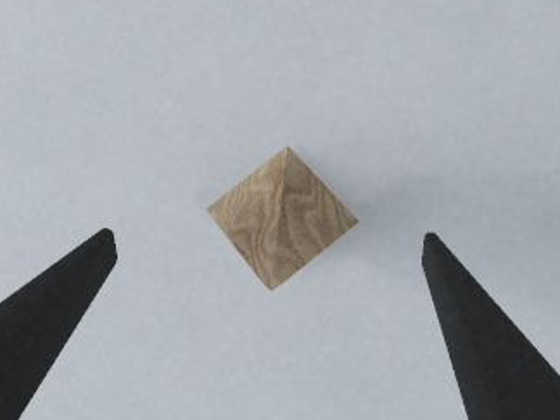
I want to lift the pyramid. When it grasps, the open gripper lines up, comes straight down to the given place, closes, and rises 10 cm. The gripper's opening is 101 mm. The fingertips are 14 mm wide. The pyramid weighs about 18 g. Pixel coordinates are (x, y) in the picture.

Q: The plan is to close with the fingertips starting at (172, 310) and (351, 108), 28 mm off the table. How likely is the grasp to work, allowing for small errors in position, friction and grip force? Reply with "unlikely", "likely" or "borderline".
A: unlikely
